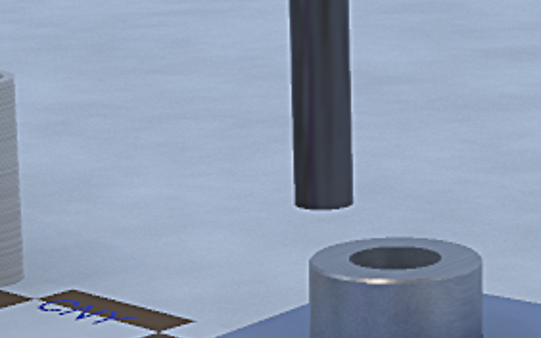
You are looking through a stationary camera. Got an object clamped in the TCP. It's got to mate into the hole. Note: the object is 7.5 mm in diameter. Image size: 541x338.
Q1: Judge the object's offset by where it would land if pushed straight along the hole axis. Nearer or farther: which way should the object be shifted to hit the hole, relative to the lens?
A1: Farther
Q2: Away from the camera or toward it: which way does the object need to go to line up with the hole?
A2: away
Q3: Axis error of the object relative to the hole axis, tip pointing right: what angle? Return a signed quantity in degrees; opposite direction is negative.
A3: 0
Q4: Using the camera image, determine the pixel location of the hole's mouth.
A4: (395, 257)
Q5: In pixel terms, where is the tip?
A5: (324, 203)
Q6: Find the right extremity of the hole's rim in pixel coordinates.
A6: (441, 257)
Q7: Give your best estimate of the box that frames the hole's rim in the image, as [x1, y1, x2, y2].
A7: [348, 246, 441, 269]
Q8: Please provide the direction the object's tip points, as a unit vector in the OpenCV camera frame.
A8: [0.03, 0.97, 0.23]
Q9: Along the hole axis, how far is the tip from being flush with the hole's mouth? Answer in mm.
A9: 9.6 mm
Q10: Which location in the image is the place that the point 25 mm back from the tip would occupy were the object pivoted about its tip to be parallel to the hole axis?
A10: (319, 6)
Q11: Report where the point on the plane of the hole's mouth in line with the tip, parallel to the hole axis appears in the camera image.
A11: (325, 277)
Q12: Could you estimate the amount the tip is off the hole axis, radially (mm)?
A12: 12.8 mm
